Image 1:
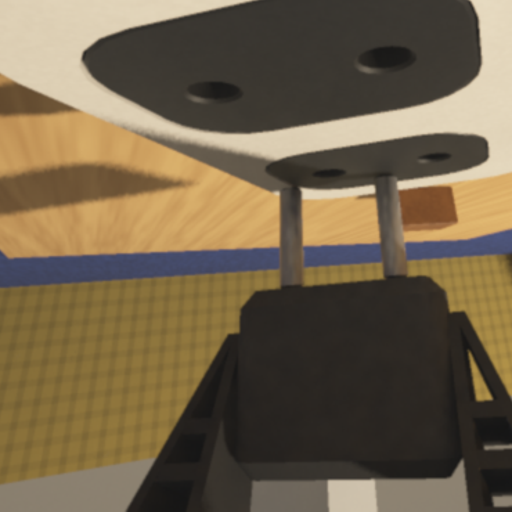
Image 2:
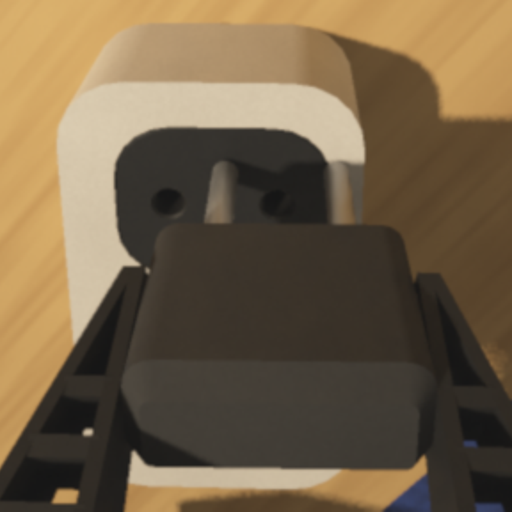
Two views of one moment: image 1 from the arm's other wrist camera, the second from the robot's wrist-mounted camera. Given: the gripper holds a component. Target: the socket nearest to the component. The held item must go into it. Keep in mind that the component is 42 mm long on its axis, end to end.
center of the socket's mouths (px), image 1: x=380, y=165
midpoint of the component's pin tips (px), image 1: x=336, y=182
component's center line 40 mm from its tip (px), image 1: x=352, y=456
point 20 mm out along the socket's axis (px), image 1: x=395, y=295
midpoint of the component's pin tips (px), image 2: x=280, y=170
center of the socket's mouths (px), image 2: x=222, y=204
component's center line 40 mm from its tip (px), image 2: x=278, y=420
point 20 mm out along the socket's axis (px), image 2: x=208, y=305
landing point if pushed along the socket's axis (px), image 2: x=280, y=169
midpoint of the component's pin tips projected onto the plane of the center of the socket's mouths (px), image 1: x=336, y=181
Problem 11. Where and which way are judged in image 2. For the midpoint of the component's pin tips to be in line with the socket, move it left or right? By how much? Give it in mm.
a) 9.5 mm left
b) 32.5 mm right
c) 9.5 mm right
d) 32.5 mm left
a
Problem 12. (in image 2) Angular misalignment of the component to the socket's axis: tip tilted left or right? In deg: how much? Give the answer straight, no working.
left, 1°
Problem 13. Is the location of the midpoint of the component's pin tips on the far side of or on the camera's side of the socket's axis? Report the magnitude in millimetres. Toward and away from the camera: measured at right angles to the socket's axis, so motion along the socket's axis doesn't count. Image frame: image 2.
camera's side, 8.0 mm
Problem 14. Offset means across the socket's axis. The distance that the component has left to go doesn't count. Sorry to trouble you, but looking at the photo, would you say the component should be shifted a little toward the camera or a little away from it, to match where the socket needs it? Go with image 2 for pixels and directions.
away
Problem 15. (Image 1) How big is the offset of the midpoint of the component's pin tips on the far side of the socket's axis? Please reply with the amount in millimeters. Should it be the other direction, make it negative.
9.3
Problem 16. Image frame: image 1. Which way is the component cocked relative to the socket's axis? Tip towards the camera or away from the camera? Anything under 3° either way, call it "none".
none
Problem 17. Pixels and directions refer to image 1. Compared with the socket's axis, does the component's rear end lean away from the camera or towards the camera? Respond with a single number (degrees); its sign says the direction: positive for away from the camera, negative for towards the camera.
0
